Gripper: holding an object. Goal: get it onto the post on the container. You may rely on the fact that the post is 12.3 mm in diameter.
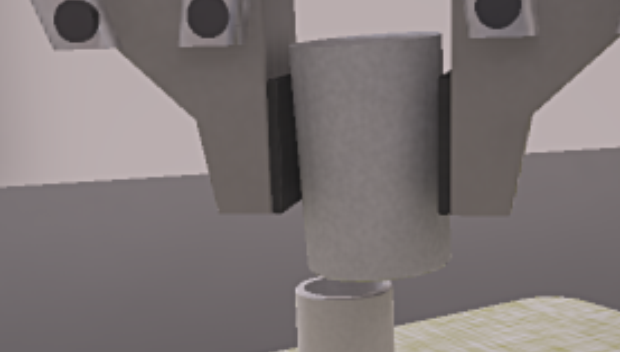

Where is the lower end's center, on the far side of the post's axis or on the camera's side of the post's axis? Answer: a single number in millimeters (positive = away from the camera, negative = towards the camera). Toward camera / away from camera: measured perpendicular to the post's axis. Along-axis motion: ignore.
-5.1
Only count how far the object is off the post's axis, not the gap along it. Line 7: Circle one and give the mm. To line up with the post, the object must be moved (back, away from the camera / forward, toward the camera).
Back, away from the camera, 5.1 mm
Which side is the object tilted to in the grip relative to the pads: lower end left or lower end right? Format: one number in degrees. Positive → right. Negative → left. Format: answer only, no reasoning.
2
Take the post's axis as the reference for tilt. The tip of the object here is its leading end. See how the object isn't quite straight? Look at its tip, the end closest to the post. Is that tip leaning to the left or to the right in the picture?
Right
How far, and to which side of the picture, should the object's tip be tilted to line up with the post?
2° to the left
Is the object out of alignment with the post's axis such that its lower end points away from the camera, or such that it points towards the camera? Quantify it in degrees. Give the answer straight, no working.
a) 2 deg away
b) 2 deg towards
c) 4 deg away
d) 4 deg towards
a
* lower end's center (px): (379, 262)
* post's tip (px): (343, 285)
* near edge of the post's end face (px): (343, 298)
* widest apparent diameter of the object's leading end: 143 px
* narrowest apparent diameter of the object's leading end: 37 px
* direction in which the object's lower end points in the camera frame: [0.08, 0.94, 0.32]
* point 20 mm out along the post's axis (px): (337, 123)
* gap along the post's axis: 4.0 mm
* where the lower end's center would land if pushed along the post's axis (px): (380, 294)
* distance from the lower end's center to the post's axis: 6.8 mm
